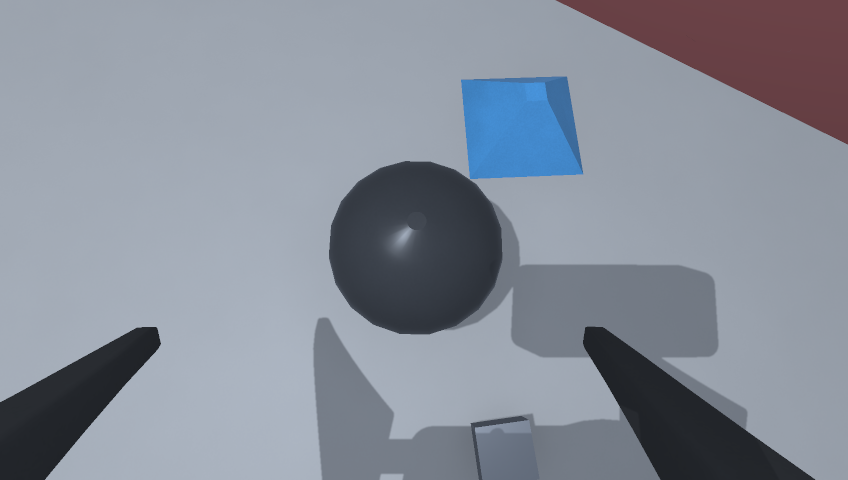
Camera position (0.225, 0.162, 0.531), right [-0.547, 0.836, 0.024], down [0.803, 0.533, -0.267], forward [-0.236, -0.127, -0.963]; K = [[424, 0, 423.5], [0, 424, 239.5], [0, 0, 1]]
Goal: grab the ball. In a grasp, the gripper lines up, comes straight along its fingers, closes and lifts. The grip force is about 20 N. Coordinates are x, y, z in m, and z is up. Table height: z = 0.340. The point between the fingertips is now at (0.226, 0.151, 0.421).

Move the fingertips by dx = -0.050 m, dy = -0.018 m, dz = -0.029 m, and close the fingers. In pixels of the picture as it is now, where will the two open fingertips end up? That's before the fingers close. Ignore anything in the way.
(267, 189) and (572, 191)

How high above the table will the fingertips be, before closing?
0.052 m

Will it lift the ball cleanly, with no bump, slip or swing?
No.

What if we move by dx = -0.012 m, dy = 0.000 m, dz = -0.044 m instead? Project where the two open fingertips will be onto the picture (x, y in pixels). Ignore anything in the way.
(254, 312) and (552, 312)

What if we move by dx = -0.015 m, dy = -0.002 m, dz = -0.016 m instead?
(220, 292) and (579, 292)

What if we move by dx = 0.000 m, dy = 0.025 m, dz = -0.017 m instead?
(262, 389) and (637, 387)

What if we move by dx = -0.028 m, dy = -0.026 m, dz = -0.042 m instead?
(225, 236) and (514, 237)

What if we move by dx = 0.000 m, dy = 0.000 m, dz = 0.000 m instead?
(160, 334) and (584, 334)

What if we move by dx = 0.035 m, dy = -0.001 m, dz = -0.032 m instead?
(139, 437) and (491, 435)

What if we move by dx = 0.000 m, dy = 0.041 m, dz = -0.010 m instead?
(302, 427) and (706, 424)
